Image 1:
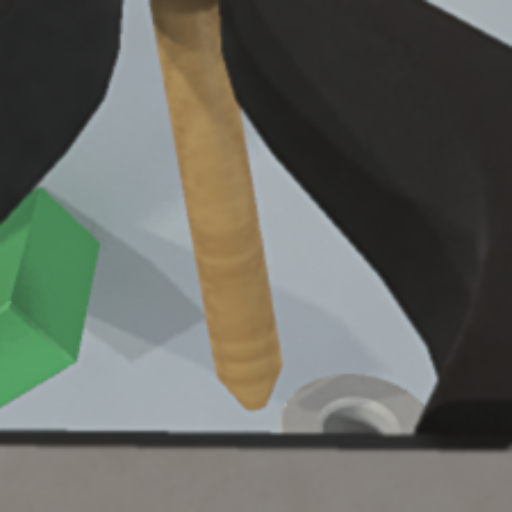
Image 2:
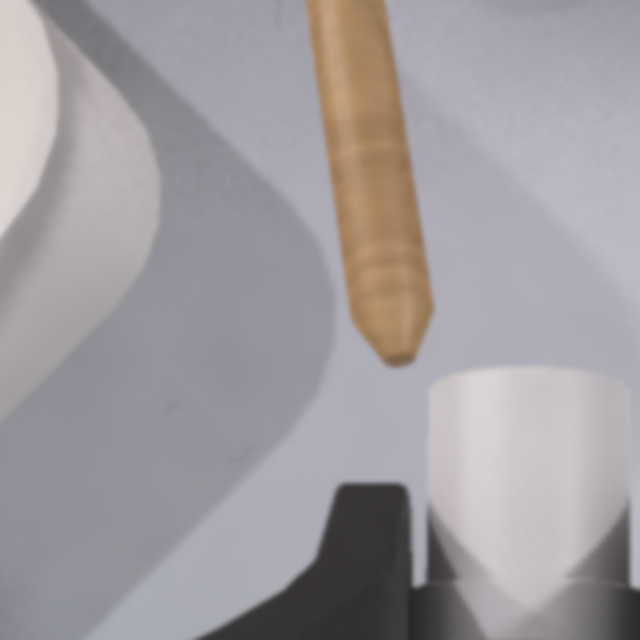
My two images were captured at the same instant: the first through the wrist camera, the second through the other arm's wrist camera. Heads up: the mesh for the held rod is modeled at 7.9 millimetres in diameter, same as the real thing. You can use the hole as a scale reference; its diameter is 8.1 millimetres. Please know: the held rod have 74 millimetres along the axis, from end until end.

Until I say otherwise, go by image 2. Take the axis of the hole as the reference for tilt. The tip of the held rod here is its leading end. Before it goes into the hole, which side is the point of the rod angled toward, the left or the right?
It's angled toward the right.
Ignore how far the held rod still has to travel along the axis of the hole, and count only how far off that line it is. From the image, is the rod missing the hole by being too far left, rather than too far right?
Yes
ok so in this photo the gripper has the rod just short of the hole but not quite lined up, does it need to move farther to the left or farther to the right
farther to the right
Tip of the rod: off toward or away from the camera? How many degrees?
Toward, 10°
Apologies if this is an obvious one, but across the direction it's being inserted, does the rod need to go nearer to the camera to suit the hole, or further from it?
nearer
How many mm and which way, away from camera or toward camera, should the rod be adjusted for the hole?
1.1 mm toward the camera.
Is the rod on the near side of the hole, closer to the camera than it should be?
No
